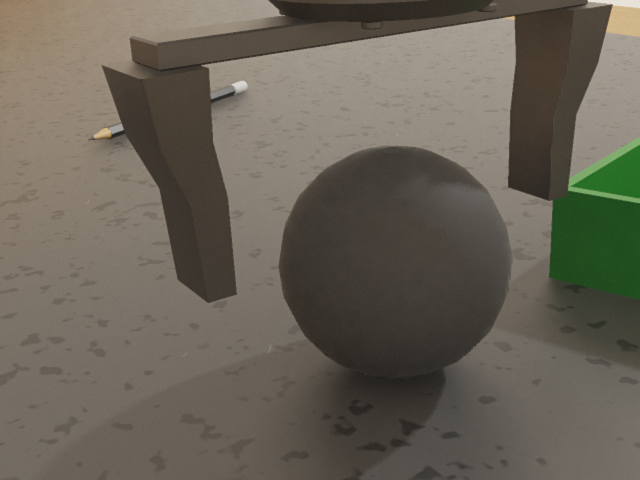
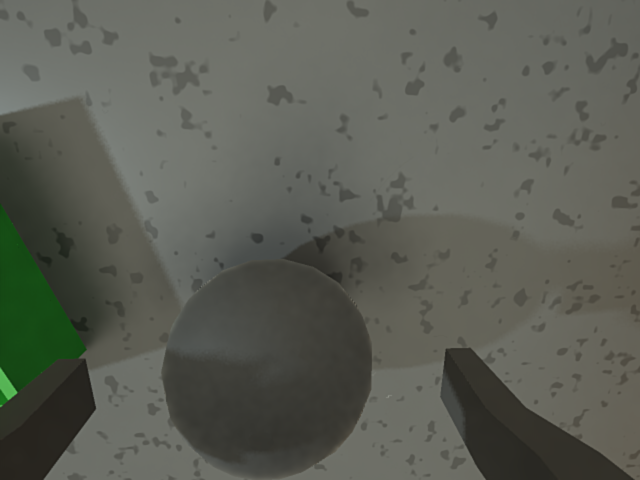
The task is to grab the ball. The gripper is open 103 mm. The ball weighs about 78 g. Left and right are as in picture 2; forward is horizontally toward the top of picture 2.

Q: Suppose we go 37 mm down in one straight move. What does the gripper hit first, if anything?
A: The ball
